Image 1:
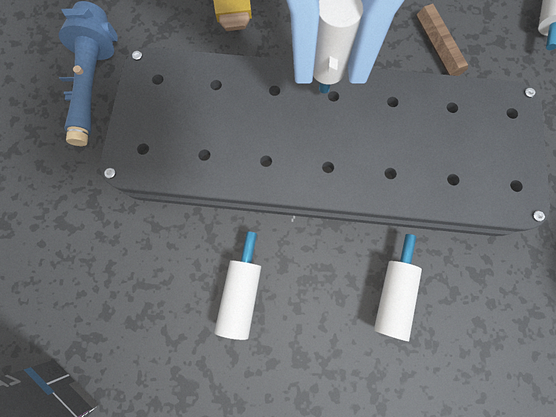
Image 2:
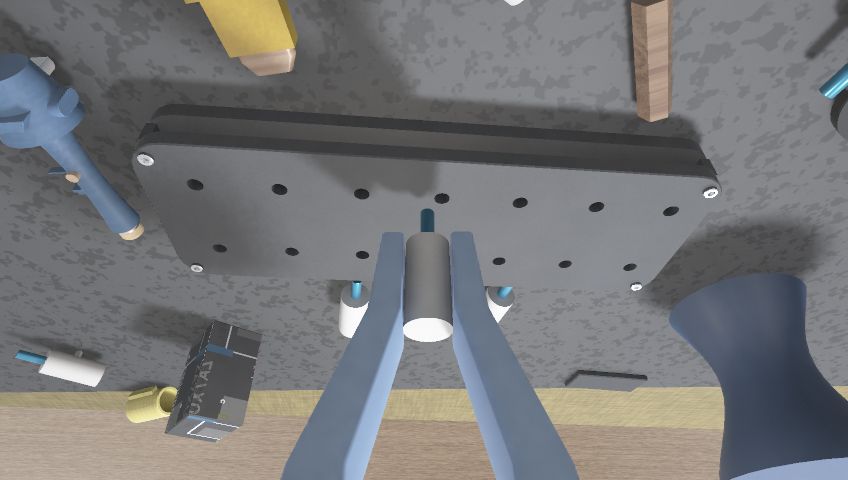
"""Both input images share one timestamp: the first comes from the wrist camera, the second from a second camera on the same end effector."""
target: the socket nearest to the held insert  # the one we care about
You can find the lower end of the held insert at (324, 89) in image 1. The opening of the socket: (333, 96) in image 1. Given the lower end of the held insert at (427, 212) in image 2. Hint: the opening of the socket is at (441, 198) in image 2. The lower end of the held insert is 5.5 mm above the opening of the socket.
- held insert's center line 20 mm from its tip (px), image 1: (331, 54)
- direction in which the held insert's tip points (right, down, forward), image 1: [0.00, 0.22, 0.97]
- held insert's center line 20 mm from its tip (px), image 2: (427, 267)
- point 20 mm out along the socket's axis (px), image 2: (444, 250)
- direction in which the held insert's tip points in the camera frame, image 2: [0.00, -0.79, 0.62]
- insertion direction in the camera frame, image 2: [-0.01, -0.79, 0.62]
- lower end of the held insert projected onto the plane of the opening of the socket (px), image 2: (427, 199)
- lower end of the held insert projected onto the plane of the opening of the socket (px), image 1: (322, 96)
